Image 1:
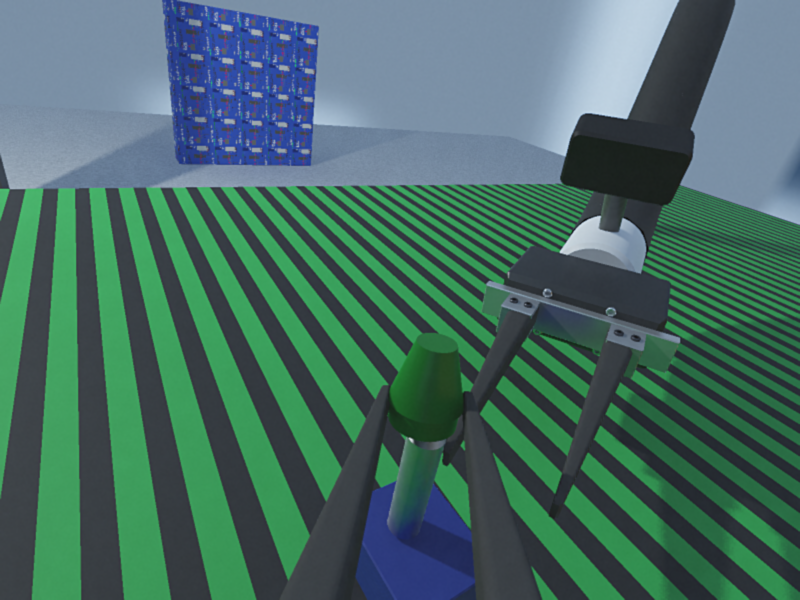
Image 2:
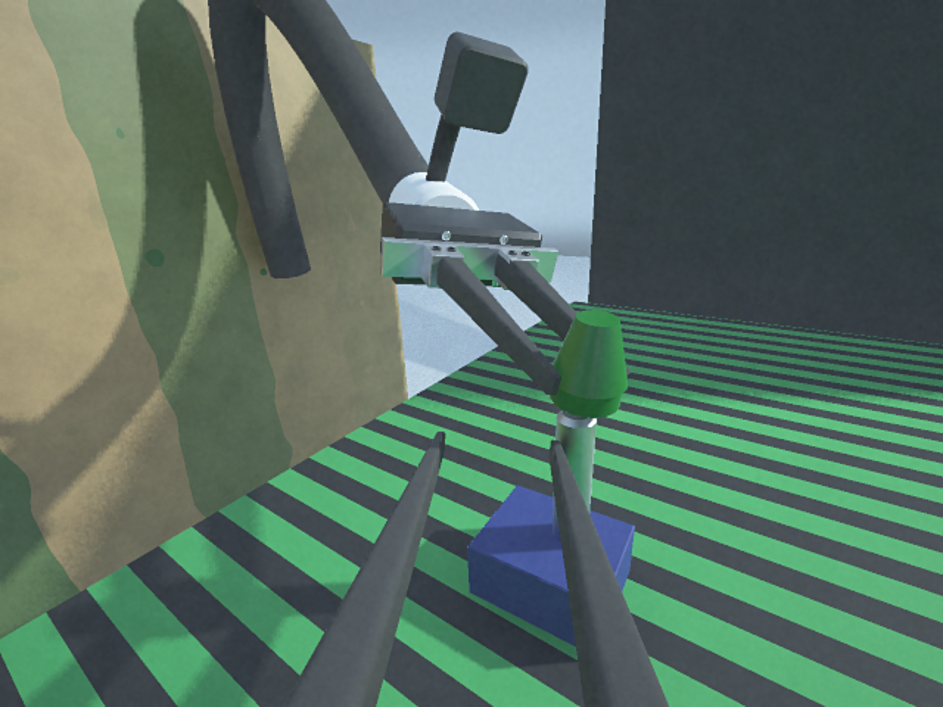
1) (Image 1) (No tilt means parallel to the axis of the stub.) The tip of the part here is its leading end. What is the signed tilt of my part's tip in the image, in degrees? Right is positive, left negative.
2°
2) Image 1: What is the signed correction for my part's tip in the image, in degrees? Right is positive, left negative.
-2°
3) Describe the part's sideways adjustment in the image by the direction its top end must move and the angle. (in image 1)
Right, 2°
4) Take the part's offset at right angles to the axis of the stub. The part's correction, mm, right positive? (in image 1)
3 mm
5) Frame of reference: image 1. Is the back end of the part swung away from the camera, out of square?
Yes
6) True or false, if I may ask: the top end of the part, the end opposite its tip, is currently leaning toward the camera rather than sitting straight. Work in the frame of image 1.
False
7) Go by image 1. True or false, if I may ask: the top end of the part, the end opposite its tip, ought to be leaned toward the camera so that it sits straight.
True
